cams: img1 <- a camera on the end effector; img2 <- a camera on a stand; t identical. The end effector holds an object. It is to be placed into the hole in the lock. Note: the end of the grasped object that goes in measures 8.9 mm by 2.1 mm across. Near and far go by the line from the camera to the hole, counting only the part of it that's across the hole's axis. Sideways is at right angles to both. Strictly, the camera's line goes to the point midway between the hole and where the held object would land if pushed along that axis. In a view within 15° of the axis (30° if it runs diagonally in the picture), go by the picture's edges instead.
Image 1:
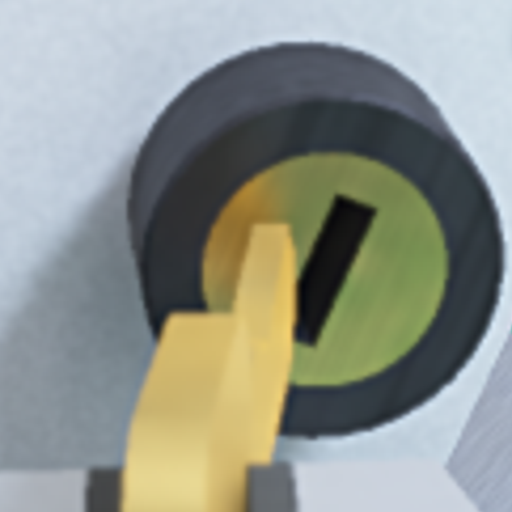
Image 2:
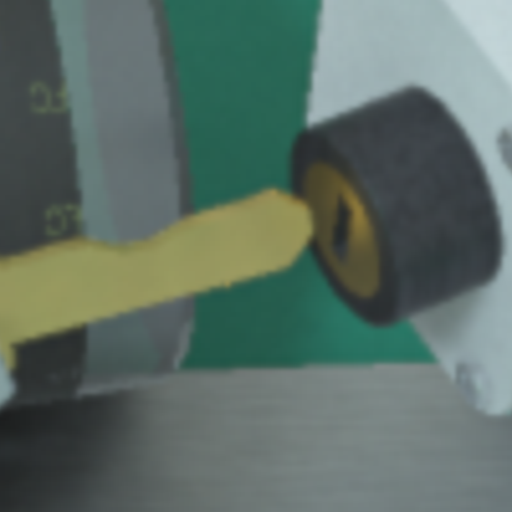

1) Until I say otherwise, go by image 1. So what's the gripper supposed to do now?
Tilt the object's rear end 10° right and 5° away from the camera, pivoting on its tip. Roll it 25° clockwise, as seen from its rear end. Move the object 3 mm right and 2 mm away from the camera. Then push it straight in.
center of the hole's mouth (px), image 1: [325, 271]
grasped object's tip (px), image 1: [276, 271]
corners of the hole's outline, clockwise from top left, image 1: [336, 192], [378, 208], [314, 348], [272, 332]
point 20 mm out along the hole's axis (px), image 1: [377, 394]
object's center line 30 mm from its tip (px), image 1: [227, 465]
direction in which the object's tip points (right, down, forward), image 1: [0.07, -0.29, 0.96]
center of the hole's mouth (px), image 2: [342, 229]
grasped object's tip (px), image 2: [307, 217]
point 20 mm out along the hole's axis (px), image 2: [173, 300]
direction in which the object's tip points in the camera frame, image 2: [0.93, -0.26, 0.25]
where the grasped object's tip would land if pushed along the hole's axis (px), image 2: [325, 210]
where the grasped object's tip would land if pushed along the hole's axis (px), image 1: [272, 259]
